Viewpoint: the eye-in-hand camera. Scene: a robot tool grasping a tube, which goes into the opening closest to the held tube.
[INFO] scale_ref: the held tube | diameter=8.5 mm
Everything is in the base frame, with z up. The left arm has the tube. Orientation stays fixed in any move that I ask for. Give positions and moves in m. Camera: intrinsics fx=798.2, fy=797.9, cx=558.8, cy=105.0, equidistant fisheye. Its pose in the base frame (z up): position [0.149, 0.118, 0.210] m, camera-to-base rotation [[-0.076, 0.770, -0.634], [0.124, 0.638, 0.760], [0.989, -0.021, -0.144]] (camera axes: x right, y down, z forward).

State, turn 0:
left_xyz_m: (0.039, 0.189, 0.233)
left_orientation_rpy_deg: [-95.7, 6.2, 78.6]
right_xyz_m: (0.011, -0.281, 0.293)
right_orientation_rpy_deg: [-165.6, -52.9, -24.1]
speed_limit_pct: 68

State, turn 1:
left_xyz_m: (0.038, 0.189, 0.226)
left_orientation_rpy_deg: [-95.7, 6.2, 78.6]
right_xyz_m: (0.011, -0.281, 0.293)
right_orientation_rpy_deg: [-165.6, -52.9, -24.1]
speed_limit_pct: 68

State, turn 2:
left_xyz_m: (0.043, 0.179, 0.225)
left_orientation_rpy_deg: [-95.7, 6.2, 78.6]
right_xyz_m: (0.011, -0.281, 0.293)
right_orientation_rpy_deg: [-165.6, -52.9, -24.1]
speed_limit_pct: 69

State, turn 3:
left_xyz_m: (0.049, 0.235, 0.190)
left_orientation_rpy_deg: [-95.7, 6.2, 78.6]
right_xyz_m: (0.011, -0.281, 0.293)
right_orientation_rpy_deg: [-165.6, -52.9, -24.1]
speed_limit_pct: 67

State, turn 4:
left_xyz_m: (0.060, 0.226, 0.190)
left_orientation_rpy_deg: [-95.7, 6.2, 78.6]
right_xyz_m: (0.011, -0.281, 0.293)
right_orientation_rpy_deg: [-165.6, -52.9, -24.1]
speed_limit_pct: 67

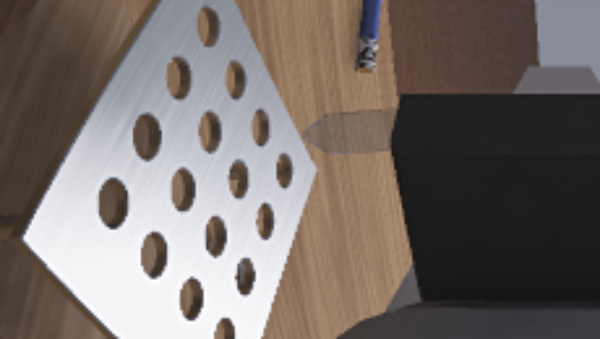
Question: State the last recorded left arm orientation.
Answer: [-95.7, 6.2, 78.6]
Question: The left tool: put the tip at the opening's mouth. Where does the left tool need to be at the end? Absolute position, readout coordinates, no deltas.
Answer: (0.060, 0.225, 0.166)
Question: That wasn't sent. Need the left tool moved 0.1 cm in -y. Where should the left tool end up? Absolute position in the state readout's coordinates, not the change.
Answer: (0.060, 0.225, 0.190)
